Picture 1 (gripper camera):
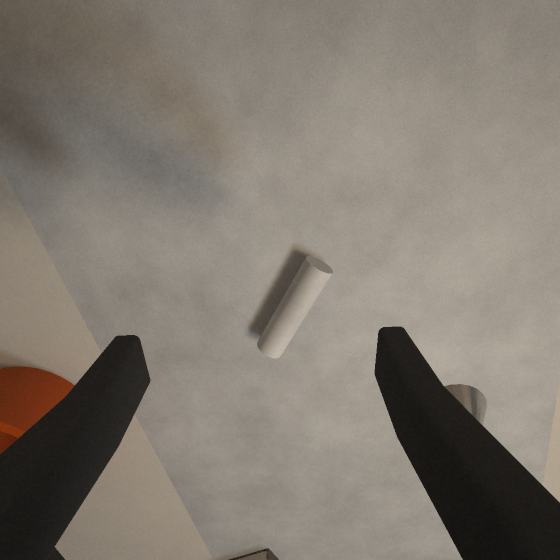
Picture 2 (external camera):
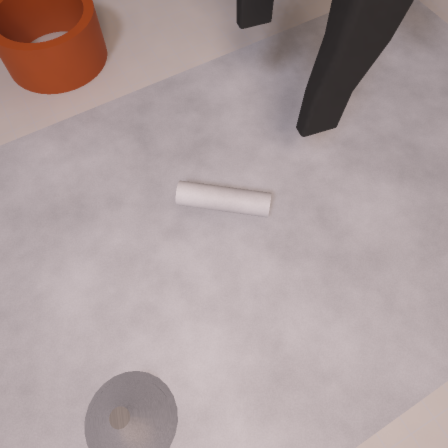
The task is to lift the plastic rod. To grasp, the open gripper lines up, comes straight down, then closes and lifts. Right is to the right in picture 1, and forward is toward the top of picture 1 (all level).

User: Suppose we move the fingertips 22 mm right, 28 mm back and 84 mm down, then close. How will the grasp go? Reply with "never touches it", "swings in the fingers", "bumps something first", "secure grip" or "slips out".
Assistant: never touches it

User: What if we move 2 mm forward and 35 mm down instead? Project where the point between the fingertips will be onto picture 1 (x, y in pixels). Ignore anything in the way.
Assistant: [264, 301]

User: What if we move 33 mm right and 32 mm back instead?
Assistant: [347, 424]

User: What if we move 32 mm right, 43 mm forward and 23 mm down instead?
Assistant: [351, 216]

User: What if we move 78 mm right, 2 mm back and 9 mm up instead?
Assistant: [498, 380]
